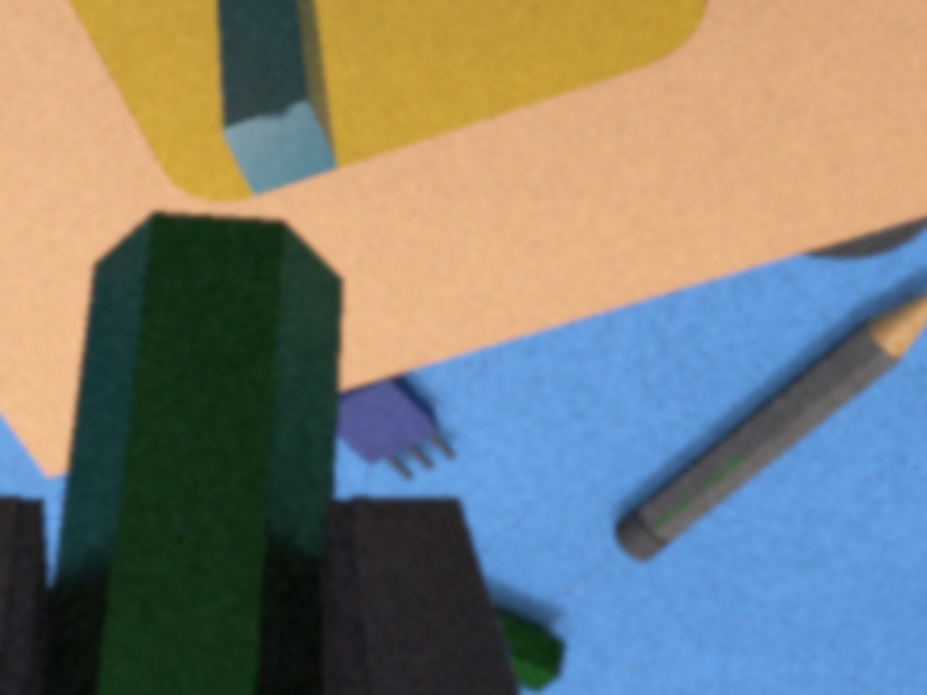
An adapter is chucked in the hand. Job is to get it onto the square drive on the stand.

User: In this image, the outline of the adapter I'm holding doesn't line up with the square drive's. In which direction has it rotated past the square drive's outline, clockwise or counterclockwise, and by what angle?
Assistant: Clockwise, 23°.
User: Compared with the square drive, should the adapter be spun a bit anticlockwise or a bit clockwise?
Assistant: anticlockwise
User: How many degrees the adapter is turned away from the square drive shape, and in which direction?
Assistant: 23° clockwise
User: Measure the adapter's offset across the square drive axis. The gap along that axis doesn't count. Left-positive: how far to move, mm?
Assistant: -4.5 mm
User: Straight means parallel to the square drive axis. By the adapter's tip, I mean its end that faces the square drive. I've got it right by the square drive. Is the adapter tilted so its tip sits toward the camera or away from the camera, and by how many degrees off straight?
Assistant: Tip toward the camera, 19°
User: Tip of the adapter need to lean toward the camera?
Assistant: No
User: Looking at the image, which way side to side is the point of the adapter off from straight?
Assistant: Right
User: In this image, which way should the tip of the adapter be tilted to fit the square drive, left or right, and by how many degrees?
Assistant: Left, 7 degrees
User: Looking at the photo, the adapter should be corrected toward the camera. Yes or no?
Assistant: No
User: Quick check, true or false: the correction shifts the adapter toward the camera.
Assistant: False
